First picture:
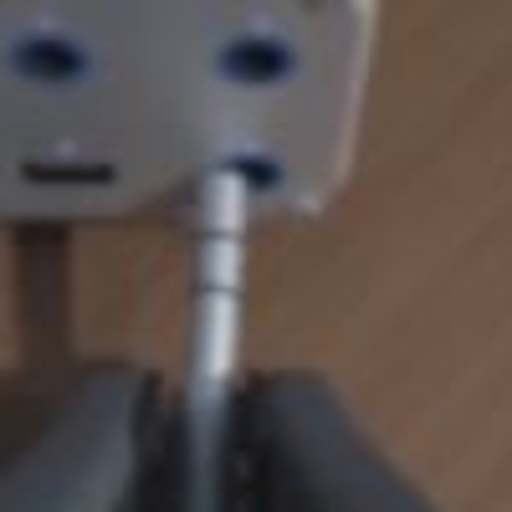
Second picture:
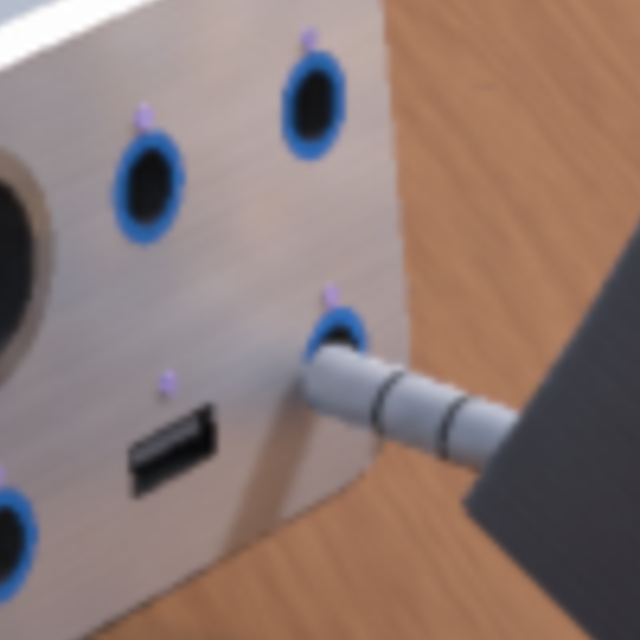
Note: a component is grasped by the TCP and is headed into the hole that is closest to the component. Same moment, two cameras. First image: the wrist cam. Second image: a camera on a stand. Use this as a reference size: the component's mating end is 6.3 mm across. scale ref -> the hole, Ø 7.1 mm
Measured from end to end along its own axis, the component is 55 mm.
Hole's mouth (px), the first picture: (250, 174)
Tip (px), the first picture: (223, 176)
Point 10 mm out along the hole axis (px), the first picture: (250, 239)
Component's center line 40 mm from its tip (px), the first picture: (204, 466)
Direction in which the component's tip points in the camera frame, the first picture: [0.06, -0.97, 0.24]
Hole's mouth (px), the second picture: (335, 361)
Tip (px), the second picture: (316, 375)
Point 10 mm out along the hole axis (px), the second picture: (425, 376)
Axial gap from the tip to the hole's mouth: 0 mm
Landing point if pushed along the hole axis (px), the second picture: (312, 374)
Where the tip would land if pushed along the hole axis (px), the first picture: (223, 174)
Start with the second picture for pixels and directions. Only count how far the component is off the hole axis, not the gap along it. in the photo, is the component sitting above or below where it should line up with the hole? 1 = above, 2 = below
2
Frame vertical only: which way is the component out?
Toward the bottom
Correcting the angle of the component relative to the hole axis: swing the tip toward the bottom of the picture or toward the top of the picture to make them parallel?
Down
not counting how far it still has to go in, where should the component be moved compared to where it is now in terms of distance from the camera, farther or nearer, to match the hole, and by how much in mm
farther, 3 mm
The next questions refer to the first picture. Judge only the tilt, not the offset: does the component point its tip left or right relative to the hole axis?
Right
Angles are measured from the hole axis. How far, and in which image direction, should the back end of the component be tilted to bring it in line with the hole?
3.6° to the right
